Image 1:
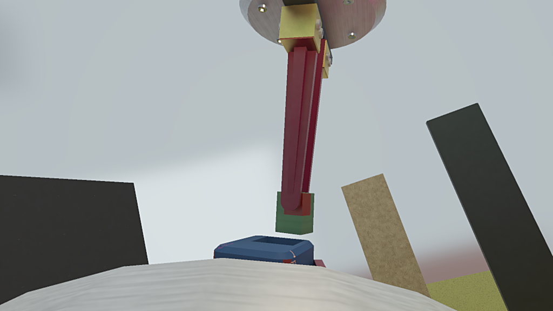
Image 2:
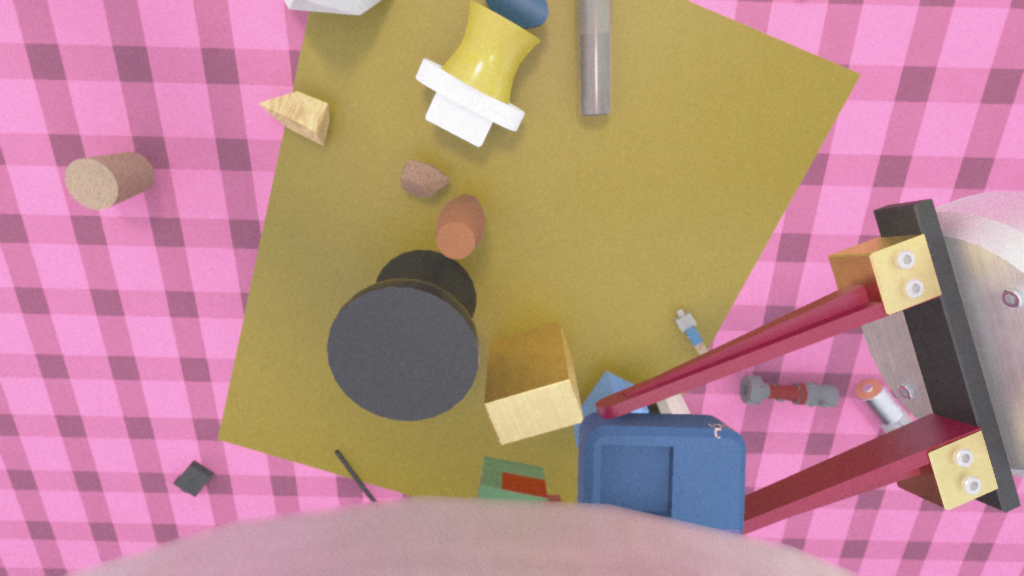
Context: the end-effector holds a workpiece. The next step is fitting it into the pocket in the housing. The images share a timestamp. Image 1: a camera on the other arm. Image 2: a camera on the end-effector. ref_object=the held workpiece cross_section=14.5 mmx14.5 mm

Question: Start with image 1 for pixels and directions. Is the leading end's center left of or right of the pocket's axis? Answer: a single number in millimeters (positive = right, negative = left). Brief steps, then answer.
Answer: Leading end at [294, 232], pocket at [279, 240]
Gap along the axis ≈ 0.2 mm
Pushed straight in, it lands at [294, 232]
Its miss has a component of 14.8 px right
Scale that way ≈ 2.17 px/mm
Offset = 14.8 / 2.17 = 6.8 mm
Final answer: 6.8
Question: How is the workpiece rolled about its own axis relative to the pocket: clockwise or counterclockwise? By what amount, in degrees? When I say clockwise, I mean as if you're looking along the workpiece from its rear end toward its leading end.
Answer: Clockwise, 10°
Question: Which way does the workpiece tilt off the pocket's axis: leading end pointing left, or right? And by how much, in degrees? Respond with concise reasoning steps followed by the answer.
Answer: Leading end at [294, 232]
10 mm back along its center line: [295, 212]
If it were straight, that would be at [295, 212]
The difference has a component of 0.1 px right
At about 1.95 px/mm, that's 0.1 / 1.95 = 0.1 mm
Its rear end leans asin(0.1 / 10) = 1° that way, so its leading end points left
Final answer: Left, 1°
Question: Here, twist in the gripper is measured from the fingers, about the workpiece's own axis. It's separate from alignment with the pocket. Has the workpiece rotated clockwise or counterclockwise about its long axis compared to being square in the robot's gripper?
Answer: Clockwise
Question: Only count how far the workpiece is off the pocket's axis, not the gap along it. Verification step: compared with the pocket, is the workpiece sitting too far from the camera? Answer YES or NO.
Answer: YES
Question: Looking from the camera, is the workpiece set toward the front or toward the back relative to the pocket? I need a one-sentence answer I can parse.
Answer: It is set toward the back.
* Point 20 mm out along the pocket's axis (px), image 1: [281, 192]
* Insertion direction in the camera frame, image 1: [-0.05, 0.99, -0.13]
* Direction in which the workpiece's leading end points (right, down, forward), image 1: [-0.05, 0.99, -0.12]
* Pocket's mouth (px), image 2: [636, 481]
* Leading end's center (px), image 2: [508, 490]
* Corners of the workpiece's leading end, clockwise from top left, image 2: [484, 455], [542, 466], [531, 524], [473, 513]
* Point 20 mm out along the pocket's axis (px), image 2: [656, 515]
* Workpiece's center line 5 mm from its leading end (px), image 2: [507, 498]
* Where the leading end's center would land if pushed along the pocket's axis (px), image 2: [508, 489]
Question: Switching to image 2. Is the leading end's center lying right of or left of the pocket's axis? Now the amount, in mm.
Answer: Left, 30.8 mm
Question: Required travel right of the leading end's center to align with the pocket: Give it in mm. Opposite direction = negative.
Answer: 30.8
